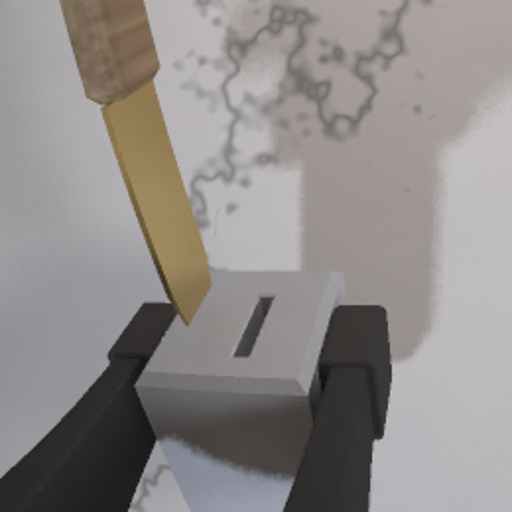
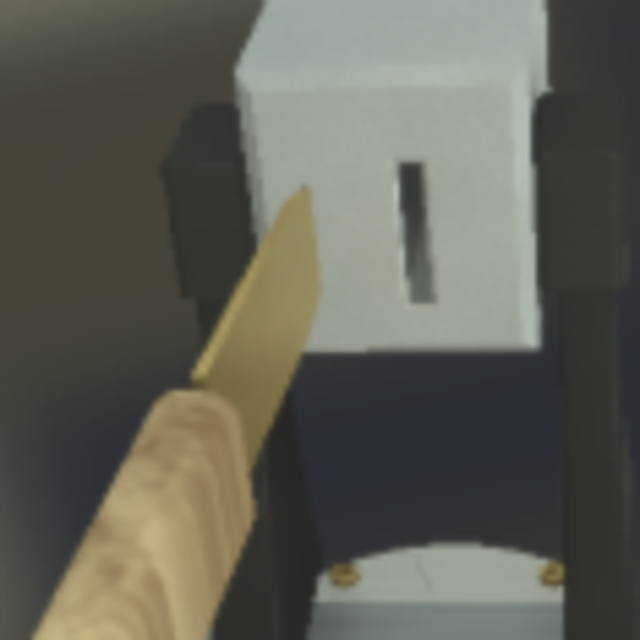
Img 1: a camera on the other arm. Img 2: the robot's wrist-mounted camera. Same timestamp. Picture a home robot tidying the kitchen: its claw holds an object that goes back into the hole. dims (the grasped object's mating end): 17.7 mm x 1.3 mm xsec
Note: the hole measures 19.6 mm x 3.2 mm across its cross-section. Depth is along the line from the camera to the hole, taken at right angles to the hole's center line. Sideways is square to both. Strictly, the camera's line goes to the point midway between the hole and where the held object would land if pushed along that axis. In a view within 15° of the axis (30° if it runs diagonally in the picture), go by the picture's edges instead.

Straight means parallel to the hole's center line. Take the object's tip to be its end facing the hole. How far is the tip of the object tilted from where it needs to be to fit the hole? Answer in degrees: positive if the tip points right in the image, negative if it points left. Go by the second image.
+6°
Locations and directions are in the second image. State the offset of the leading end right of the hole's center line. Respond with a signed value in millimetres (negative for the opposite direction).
-11.9
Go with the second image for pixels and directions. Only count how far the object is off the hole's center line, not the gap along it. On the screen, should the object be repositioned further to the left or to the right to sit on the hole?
It should be repositioned further to the right.
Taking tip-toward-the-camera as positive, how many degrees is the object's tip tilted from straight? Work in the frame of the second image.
2 degrees
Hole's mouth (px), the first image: (254, 324)
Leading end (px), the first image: (199, 304)
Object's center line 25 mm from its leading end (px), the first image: (159, 193)
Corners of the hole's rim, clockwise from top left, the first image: (259, 295), (273, 296), (248, 355), (232, 355)
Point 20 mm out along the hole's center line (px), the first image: (234, 235)
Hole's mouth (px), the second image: (415, 235)
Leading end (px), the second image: (313, 236)
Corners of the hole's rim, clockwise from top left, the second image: (396, 164), (422, 163), (433, 304), (407, 305)
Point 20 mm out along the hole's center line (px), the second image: (400, 320)
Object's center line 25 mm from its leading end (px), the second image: (260, 346)
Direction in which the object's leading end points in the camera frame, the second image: [0.16, -0.63, 0.76]
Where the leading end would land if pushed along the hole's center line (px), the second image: (316, 224)
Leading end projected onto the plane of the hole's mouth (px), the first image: (202, 317)
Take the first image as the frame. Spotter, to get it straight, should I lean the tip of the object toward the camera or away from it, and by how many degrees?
Away from the camera, 3°
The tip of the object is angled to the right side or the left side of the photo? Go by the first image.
It is angled to the right side.
